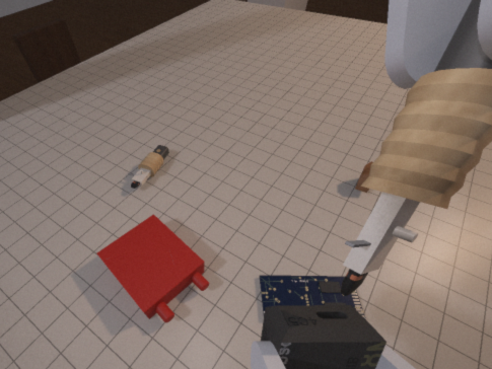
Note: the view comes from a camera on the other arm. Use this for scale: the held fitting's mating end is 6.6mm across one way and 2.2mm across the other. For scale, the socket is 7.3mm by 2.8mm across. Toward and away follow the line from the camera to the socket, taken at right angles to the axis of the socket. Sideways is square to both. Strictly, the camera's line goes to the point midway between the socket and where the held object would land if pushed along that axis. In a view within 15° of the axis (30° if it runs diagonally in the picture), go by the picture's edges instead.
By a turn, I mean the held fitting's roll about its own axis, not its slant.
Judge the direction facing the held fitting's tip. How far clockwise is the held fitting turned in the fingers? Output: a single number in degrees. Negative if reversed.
31

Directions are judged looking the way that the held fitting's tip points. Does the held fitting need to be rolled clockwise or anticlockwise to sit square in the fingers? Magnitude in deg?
clockwise, 31°
